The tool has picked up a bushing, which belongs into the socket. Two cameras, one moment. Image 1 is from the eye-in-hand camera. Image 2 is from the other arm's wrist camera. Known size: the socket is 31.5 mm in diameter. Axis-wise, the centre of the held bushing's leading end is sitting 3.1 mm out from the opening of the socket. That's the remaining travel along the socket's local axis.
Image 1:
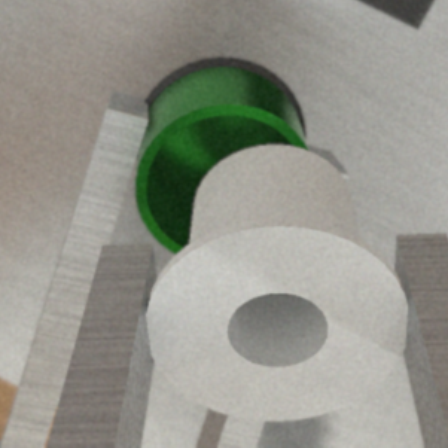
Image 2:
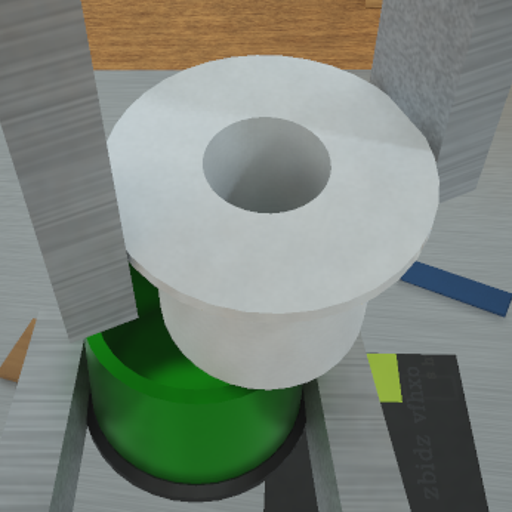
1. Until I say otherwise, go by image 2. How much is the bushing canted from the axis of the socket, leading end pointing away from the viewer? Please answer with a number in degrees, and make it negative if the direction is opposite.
+9

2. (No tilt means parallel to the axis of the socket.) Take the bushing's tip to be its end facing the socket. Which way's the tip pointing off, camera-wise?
Away from the camera.
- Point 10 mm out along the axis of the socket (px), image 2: (197, 253)
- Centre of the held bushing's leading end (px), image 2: (261, 289)
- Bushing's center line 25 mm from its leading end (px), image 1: (277, 310)
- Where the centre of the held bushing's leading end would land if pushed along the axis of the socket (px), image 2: (260, 302)
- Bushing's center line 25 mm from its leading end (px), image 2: (265, 183)
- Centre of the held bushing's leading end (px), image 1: (273, 211)
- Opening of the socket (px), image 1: (226, 188)
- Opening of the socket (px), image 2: (197, 298)
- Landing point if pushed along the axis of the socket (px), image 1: (271, 203)

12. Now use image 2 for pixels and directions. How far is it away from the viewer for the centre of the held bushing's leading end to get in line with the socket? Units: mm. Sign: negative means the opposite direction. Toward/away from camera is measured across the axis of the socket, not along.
+0.1

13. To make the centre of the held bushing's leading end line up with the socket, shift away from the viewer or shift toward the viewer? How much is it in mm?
Away, 0.1 mm
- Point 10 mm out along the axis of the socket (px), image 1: (229, 215)
